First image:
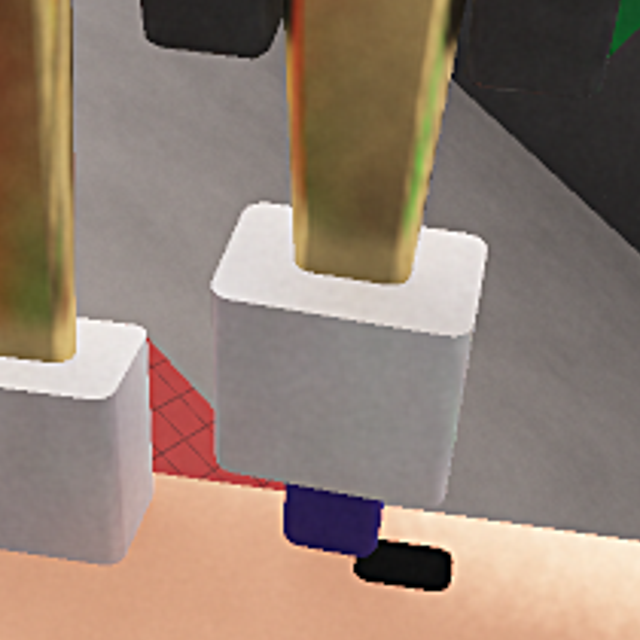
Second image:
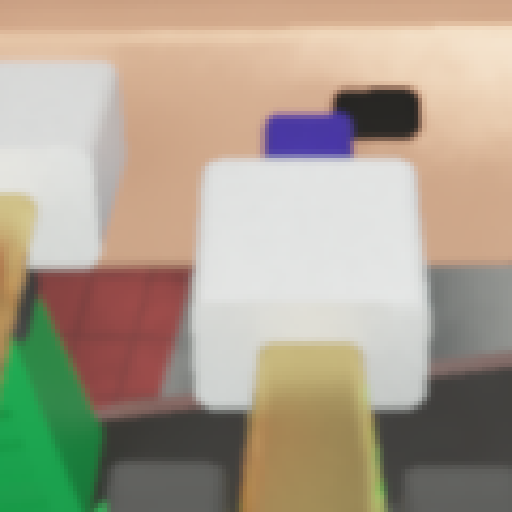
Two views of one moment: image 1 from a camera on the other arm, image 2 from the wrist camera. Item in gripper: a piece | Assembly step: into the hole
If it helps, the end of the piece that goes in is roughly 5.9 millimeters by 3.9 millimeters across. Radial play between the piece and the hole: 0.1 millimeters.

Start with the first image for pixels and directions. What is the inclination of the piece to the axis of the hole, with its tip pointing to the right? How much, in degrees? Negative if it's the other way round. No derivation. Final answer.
-1
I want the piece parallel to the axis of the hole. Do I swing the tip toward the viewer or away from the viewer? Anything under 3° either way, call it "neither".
Toward
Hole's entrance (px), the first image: (403, 564)
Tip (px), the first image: (332, 528)
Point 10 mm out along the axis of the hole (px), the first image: (416, 438)
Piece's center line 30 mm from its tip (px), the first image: (364, 115)
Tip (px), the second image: (307, 134)
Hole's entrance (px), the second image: (377, 113)
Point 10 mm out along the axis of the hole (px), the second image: (378, 184)
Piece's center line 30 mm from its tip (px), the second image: (311, 474)
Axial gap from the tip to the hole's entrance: 2.4 mm
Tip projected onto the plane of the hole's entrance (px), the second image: (308, 118)
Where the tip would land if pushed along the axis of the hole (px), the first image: (330, 557)
